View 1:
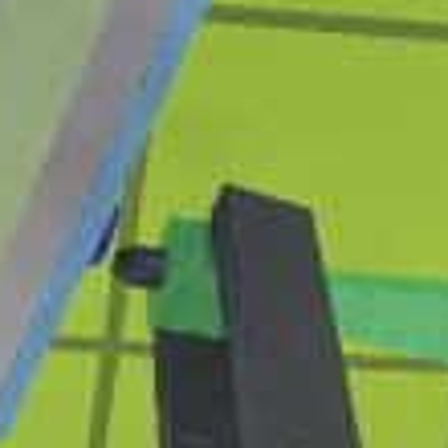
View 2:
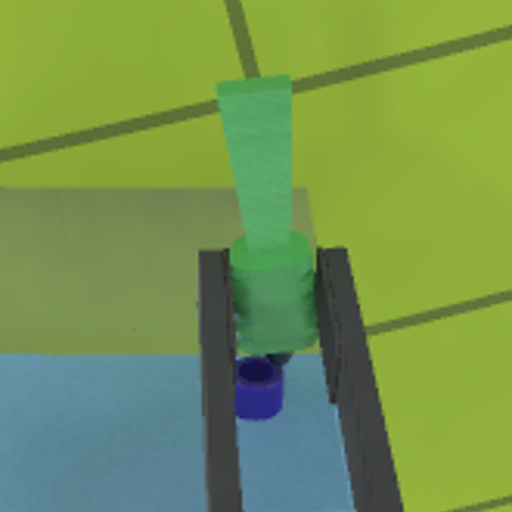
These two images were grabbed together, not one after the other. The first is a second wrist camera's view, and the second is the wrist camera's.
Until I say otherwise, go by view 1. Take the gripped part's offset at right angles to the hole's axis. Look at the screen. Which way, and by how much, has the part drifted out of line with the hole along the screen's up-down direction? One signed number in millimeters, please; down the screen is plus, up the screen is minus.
+3 mm
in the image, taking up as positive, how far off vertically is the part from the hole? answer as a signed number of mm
-3 mm
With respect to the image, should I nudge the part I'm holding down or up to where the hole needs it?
up
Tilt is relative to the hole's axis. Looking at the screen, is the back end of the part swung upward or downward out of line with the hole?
upward
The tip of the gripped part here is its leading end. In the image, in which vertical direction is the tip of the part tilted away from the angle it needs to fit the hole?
Down
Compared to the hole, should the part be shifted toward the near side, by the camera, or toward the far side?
Toward the near side, 2 mm.
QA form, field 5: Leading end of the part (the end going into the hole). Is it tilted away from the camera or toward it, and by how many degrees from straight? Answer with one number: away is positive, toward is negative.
3.0°
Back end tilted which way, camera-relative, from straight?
Toward the camera.
